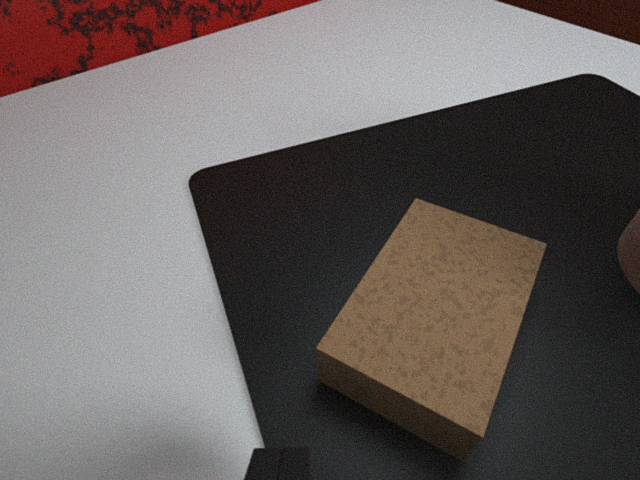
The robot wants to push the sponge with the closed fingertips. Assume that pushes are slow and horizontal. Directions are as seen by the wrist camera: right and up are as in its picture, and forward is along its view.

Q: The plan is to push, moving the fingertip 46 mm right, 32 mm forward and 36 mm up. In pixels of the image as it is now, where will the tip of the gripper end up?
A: (404, 342)

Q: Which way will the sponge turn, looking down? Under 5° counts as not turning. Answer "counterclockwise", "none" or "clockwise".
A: none

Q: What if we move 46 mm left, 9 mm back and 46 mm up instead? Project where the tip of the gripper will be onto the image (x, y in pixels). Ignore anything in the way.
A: (127, 343)
